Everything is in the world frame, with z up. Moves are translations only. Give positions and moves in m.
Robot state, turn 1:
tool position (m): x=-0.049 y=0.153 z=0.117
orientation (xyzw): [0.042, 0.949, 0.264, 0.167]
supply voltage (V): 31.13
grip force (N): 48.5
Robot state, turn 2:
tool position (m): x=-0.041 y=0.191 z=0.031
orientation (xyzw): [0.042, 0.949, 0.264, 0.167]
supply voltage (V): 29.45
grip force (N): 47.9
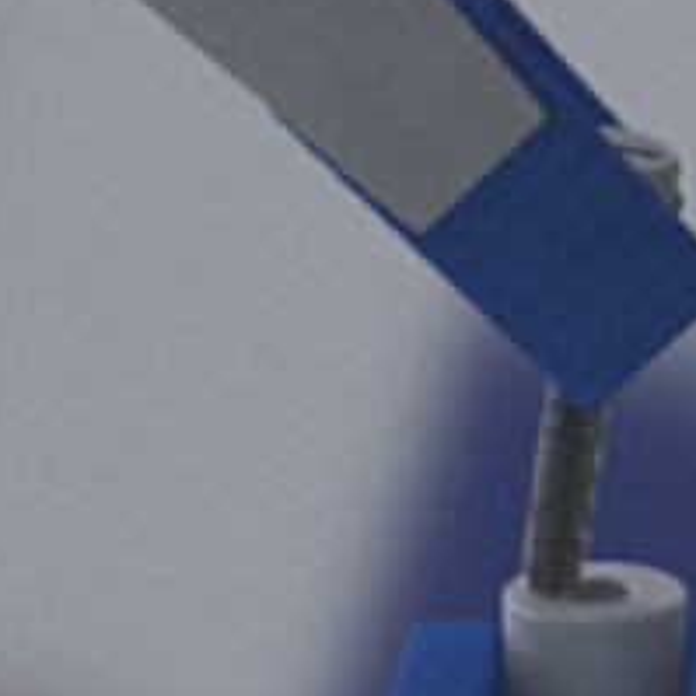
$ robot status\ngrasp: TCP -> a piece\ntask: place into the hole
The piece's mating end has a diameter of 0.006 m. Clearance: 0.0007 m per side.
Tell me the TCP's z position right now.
0.031
